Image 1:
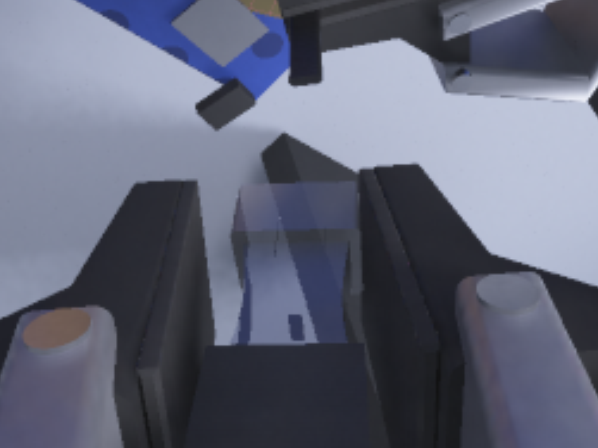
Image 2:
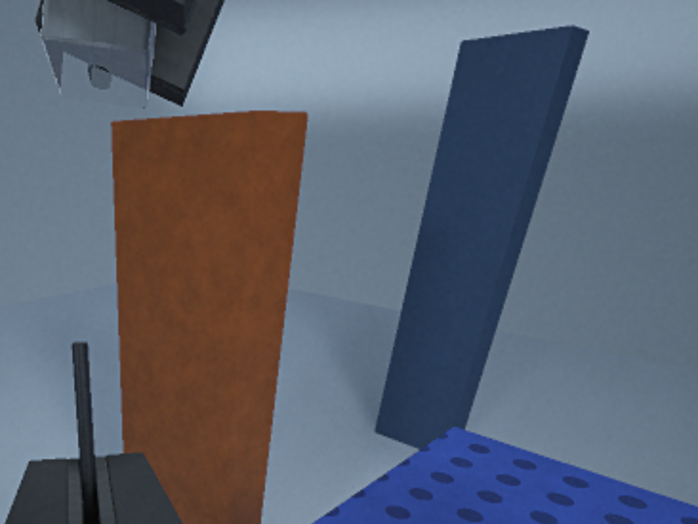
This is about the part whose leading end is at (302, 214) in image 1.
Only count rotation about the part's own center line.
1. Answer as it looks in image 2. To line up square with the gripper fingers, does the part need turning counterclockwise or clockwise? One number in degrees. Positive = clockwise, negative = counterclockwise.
-3.0
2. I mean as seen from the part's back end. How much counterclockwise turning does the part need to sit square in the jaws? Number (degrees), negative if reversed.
-3.0
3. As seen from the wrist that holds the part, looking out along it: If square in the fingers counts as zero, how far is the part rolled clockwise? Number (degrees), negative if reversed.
-3.0
